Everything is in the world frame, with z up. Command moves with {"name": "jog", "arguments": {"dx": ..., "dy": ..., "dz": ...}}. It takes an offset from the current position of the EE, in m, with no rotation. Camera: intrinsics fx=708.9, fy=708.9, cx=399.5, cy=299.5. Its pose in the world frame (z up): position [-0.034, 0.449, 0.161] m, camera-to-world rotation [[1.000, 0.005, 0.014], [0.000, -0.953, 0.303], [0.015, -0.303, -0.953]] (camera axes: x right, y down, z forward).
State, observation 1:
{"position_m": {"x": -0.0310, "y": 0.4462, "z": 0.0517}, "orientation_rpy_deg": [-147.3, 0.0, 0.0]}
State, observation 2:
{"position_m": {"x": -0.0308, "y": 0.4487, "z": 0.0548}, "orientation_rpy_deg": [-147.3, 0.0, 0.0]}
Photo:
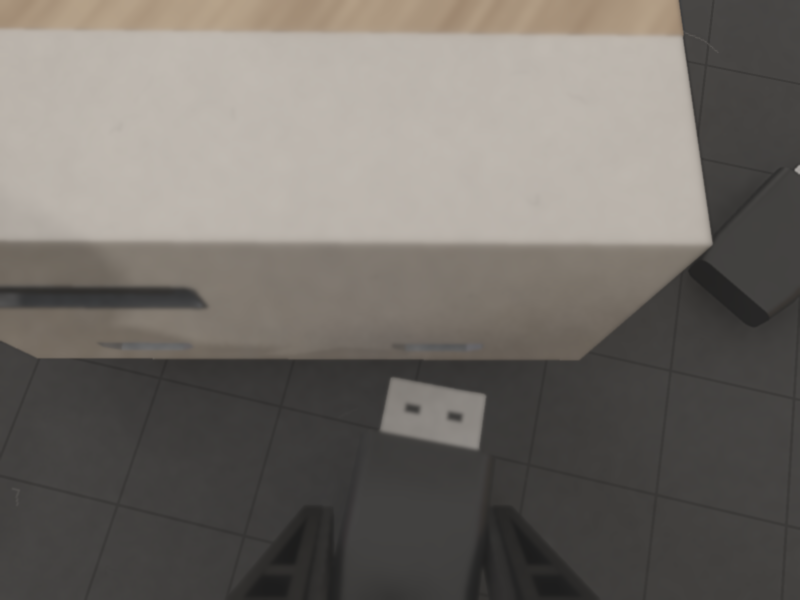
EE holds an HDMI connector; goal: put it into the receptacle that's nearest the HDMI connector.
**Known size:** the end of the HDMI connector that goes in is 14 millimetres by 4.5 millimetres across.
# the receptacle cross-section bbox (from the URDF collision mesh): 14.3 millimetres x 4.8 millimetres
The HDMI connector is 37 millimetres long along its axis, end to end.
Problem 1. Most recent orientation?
[-147.3, 0.0, 0.0]

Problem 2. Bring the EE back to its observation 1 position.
{"name": "jog", "arguments": {"dx": -0.0002, "dy": -0.0025, "dz": -0.0031}}

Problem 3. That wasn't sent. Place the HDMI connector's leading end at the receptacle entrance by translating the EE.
{"name": "jog", "arguments": {"dx": 0.0004, "dy": 0.0077, "dz": -0.0047}}
